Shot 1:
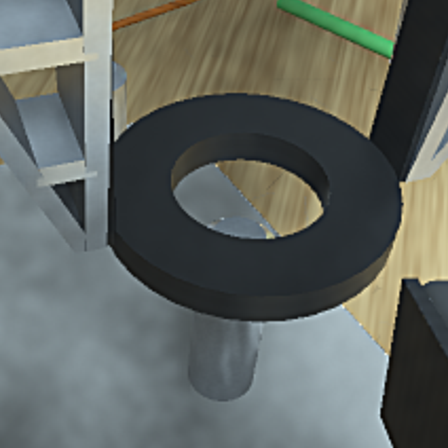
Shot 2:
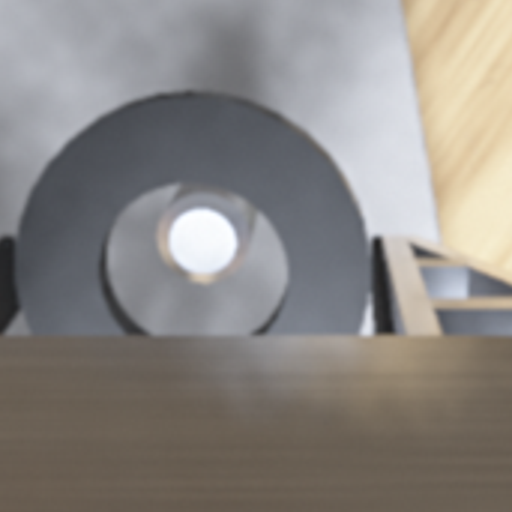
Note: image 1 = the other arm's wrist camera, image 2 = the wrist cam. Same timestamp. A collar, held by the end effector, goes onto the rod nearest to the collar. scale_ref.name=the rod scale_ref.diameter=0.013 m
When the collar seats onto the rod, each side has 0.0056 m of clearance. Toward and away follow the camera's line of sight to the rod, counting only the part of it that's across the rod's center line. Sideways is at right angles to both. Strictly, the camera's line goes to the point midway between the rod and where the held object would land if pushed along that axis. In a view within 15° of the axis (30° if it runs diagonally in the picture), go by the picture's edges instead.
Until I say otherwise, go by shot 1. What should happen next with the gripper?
It's lined up and straight, so slide it straight on.
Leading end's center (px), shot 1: (246, 209)
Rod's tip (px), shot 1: (239, 235)
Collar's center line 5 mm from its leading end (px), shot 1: (249, 185)
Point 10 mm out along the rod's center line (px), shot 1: (245, 190)
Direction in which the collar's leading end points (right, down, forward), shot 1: [-0.02, 0.68, 0.73]
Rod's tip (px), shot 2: (202, 242)
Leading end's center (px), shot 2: (198, 263)
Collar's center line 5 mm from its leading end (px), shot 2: (194, 274)
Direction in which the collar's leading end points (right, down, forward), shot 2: [0.00, -0.31, 0.95]
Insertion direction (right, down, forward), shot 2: [0.00, -0.31, 0.95]
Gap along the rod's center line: 7 mm
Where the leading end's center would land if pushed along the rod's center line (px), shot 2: (203, 248)
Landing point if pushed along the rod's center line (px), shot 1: (242, 239)
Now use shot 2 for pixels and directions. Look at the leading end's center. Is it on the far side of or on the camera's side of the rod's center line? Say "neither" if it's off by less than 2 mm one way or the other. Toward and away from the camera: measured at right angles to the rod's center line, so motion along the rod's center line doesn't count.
neither
